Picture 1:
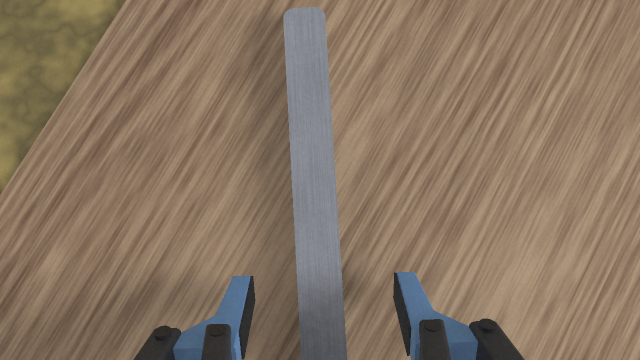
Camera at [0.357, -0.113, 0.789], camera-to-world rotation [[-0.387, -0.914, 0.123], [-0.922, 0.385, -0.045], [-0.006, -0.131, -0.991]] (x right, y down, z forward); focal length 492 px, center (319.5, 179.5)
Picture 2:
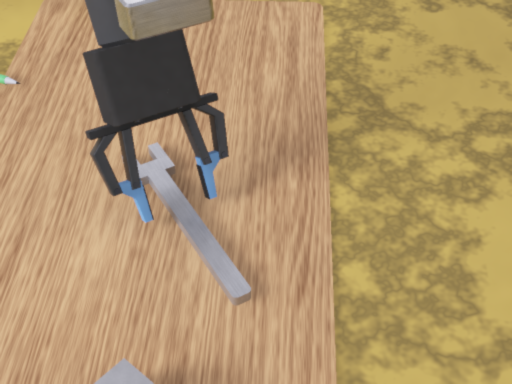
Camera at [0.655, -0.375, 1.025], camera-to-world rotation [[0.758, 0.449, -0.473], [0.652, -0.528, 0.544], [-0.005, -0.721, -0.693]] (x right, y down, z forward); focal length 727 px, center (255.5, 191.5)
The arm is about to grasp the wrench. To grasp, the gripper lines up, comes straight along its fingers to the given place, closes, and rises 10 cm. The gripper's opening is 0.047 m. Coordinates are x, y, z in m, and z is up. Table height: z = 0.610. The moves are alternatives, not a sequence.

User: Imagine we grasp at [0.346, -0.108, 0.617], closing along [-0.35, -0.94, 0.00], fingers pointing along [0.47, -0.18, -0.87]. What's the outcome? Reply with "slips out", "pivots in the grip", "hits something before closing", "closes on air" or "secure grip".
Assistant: secure grip

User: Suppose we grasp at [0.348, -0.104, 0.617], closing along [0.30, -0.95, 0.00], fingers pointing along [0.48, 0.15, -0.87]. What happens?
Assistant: It slips out of the fingers as they lift.

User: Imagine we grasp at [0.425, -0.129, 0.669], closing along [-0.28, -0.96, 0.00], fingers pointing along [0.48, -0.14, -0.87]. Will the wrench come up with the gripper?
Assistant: No.

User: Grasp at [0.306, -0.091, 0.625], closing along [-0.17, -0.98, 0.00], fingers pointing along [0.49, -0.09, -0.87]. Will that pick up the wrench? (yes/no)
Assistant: no

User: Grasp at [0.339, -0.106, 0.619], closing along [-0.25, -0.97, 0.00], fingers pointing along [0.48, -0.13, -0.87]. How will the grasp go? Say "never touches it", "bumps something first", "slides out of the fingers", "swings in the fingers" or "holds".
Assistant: holds
